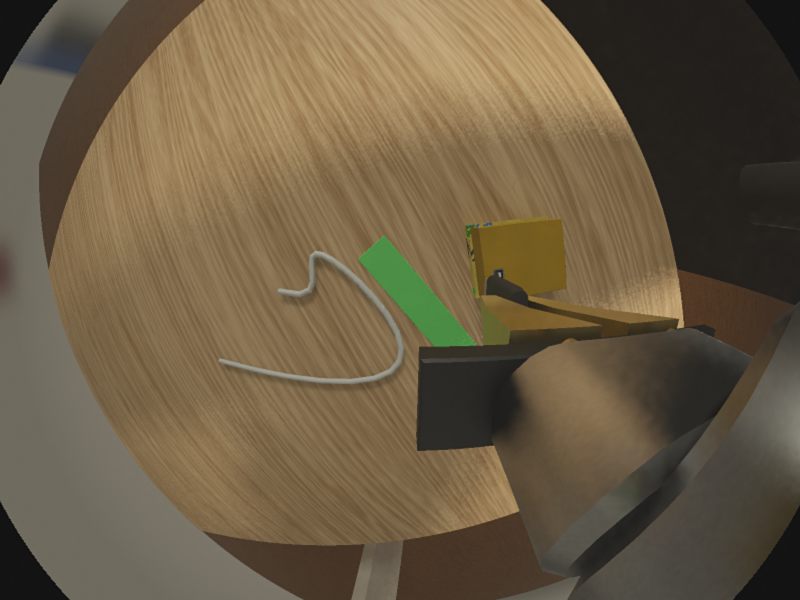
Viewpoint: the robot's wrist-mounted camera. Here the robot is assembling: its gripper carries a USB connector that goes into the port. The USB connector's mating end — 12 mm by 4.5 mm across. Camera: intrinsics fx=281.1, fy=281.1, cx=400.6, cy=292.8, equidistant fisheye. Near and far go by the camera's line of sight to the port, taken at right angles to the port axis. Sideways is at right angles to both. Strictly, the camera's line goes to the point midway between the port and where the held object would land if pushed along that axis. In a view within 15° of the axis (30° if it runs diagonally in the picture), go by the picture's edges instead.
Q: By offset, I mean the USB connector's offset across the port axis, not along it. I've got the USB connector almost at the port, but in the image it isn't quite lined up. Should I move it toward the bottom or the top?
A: top
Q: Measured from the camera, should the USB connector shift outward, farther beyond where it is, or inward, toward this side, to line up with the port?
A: Outward
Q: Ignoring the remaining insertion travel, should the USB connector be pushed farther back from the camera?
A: Yes.
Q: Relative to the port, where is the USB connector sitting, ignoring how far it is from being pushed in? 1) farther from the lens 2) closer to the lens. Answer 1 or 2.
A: 2
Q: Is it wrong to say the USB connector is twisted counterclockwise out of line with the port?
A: Yes
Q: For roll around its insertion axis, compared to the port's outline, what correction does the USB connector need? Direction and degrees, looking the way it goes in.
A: Counterclockwise 10°
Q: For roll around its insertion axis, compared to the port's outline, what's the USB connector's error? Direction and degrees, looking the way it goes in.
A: Clockwise 10°
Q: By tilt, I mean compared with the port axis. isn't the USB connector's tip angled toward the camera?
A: no
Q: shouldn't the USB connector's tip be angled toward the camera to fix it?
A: yes
